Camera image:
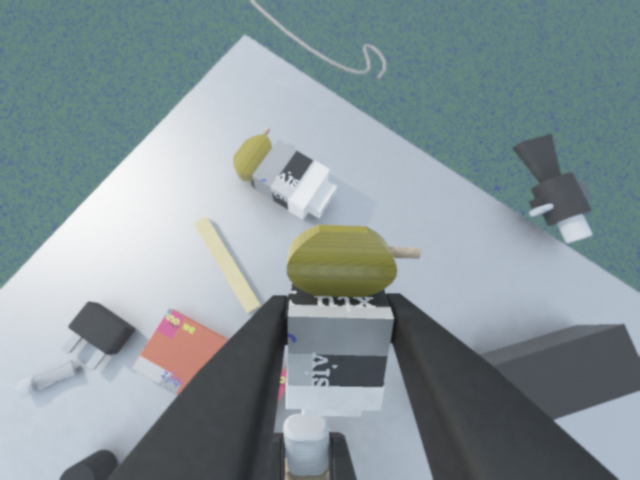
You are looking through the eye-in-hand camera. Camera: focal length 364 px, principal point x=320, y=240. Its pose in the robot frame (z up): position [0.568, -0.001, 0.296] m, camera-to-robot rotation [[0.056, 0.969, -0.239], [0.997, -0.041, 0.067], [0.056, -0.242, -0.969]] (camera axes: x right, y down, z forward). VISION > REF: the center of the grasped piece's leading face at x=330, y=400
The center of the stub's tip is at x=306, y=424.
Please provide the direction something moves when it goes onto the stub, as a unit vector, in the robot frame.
[0.68, 0.00, -0.74]

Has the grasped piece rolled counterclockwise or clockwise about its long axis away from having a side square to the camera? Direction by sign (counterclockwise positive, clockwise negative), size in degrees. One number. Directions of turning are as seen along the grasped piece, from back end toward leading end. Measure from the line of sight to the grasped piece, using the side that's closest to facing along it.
5.4

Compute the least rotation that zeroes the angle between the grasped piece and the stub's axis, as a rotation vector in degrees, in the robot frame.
[2, 8, 2]

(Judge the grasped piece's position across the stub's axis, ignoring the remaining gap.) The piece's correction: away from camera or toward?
Toward the camera.

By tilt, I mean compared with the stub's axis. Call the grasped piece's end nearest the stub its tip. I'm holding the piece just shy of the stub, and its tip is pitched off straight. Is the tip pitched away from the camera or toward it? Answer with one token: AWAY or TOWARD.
TOWARD

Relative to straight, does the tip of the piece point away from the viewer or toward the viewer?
toward

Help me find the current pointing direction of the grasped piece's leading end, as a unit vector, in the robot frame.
[0.77, -0.05, -0.63]

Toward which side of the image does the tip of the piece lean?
Left

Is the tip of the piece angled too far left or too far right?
Too far left

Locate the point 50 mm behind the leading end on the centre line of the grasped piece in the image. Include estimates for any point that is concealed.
x=337, y=311

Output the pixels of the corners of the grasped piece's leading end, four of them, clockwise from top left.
x=302, y=384, x=357, y=385, x=361, y=417, x=301, y=415

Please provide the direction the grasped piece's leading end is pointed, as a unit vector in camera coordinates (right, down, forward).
[-0.04, 0.90, 0.43]

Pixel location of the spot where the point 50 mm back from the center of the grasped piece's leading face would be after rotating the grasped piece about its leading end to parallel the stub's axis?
x=333, y=323

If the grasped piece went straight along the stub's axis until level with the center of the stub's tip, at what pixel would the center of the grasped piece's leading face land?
x=330, y=414

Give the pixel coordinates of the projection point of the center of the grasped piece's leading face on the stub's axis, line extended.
x=305, y=410
